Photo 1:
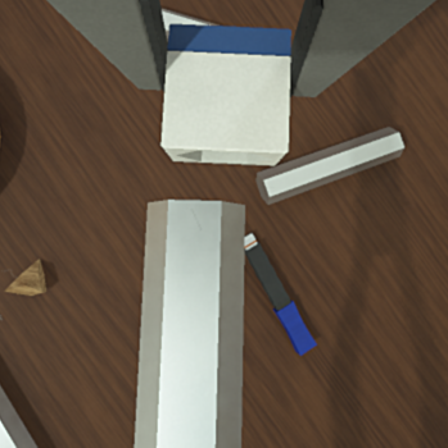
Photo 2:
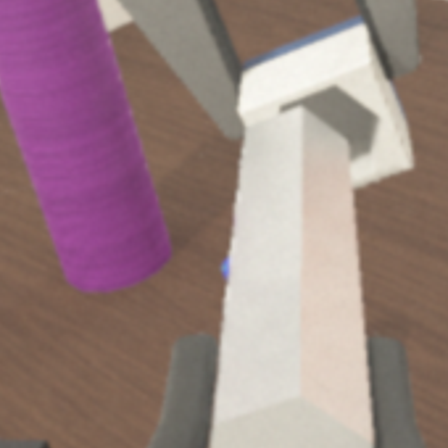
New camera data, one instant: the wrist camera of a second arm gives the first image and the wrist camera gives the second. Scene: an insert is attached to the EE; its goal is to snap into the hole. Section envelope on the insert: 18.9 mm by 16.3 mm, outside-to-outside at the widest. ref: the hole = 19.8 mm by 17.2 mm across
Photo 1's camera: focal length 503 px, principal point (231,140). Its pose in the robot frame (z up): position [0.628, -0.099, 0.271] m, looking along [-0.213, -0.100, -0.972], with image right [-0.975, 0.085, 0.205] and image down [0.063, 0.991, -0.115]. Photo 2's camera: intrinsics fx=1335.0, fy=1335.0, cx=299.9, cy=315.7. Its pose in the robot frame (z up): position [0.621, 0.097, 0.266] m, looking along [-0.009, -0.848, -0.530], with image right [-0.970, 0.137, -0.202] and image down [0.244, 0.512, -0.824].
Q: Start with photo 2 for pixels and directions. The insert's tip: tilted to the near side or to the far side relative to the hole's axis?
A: far side

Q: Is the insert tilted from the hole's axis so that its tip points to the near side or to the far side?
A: far side

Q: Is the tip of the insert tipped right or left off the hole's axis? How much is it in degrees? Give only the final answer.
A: 0 deg

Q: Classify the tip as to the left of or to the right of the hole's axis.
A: left

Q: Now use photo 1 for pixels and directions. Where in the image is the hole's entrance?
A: (224,157)

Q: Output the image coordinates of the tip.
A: (196,204)

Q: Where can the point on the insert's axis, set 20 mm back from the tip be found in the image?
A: (192,311)

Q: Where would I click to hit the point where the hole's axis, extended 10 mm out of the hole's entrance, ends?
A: (222,207)

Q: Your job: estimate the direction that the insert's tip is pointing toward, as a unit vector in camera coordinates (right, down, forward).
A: [0.02, -0.98, 0.20]

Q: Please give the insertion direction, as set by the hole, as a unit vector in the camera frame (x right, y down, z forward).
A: [0.04, -0.99, 0.16]

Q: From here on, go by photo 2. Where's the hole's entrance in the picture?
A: (327,140)

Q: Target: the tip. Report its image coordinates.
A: (293,161)

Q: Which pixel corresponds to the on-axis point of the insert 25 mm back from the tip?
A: (291,226)

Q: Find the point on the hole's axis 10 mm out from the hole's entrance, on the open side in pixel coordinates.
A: (327,164)

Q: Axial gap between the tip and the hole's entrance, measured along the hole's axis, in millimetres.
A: 9.6 mm

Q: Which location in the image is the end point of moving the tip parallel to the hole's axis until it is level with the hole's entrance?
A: (293,137)

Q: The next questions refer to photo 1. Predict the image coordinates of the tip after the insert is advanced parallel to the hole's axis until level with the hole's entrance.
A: (199,154)
